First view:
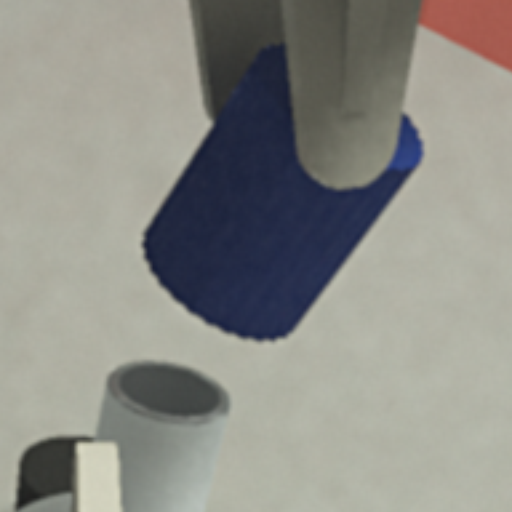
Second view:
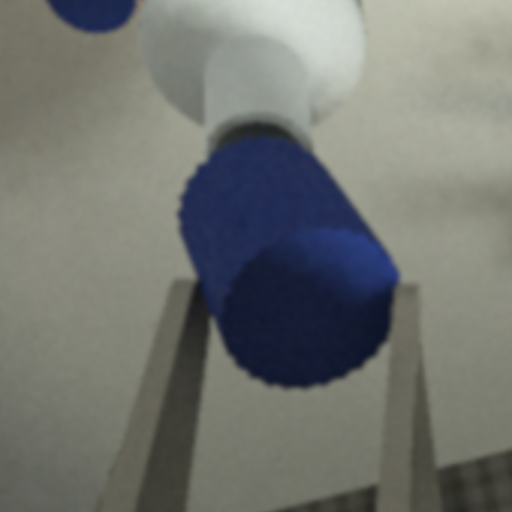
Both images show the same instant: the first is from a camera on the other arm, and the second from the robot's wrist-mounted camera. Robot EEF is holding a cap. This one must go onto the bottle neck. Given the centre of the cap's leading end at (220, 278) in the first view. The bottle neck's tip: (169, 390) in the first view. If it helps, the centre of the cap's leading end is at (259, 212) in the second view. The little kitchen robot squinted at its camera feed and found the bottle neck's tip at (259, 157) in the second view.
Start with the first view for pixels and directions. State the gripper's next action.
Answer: Swing the cap's back end 19° to the left and 7° further from the camera, pivoting on its leading end. Shift the cap 3 mm to the left and 1 mm nearer to the camera. Then push it straight on.
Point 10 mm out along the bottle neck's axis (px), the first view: (186, 318)
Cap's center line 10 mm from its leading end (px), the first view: (264, 215)
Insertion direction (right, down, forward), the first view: [-0.14, 0.83, 0.55]
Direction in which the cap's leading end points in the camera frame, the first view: [-0.41, 0.64, 0.65]
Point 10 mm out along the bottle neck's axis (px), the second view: (261, 202)
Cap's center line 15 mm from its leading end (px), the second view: (289, 265)
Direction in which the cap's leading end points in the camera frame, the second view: [-0.39, -0.53, 0.75]
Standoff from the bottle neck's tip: 16 mm
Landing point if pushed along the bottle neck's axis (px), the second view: (256, 139)
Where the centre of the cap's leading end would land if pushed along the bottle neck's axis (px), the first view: (193, 390)
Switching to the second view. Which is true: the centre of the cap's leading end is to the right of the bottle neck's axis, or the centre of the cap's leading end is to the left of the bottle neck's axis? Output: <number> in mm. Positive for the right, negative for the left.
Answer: 0
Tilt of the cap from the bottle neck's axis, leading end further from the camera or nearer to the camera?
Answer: Further
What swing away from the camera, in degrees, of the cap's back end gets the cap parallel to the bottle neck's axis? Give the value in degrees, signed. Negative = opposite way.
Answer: 15
